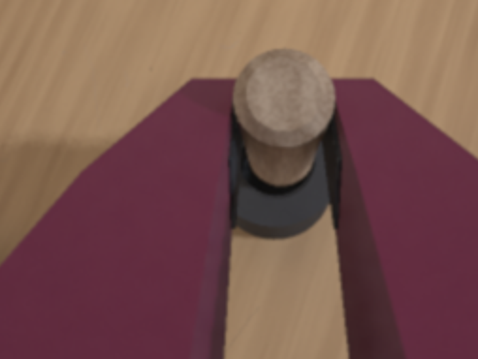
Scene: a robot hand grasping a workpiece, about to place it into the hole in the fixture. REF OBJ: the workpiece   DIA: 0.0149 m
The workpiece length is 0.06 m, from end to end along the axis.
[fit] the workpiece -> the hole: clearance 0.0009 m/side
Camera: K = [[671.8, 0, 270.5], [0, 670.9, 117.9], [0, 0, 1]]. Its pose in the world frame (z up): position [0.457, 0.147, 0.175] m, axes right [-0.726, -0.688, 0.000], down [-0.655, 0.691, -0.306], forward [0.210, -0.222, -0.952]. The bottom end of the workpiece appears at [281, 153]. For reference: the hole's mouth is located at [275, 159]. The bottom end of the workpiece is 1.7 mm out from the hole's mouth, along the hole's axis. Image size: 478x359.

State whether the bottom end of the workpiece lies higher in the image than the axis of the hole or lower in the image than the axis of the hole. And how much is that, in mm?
higher, 1 mm
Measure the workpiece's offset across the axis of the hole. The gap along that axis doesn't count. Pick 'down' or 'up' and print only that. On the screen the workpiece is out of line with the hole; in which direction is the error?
up
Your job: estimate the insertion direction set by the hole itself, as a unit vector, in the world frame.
[0.00, 0.00, -1.00]
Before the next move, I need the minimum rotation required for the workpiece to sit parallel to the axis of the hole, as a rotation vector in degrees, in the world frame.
[5, 4, 0]
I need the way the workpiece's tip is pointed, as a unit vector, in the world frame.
[0.07, -0.09, -0.99]
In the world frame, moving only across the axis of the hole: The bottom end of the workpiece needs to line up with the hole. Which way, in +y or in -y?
+y
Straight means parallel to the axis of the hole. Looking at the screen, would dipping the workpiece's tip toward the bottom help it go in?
Yes
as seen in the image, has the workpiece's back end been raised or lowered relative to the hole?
it's been lowered.
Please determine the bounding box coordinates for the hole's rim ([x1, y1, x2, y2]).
[239, 125, 311, 195]
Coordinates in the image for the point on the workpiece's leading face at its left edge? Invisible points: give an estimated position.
[257, 153]
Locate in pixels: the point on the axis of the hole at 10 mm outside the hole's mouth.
[275, 148]
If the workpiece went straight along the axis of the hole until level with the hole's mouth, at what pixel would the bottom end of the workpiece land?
[281, 155]
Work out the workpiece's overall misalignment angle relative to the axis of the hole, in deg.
6°
